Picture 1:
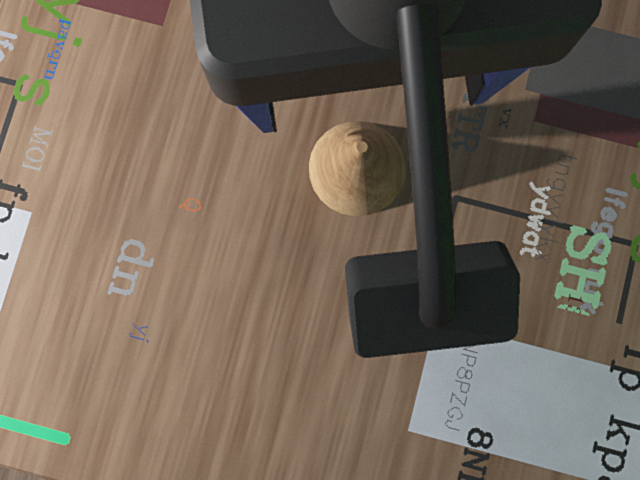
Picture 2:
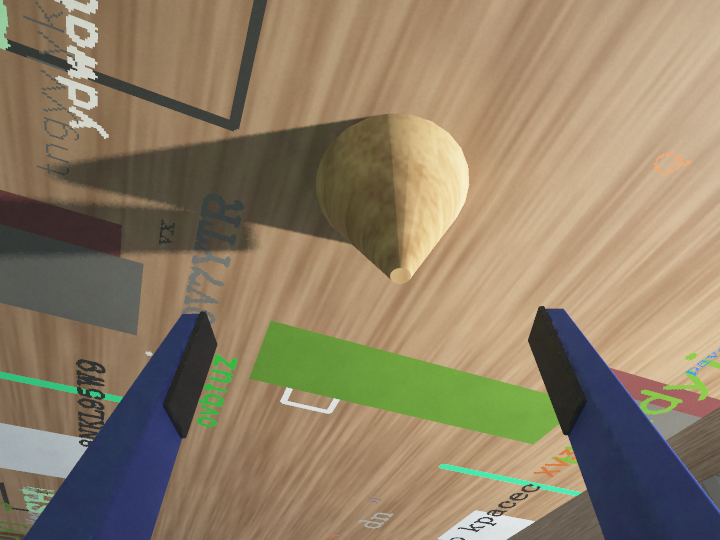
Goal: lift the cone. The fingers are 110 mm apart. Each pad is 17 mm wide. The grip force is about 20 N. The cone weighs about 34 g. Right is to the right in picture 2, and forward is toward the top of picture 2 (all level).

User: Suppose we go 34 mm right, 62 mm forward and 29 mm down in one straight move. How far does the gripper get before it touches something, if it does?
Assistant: All the way
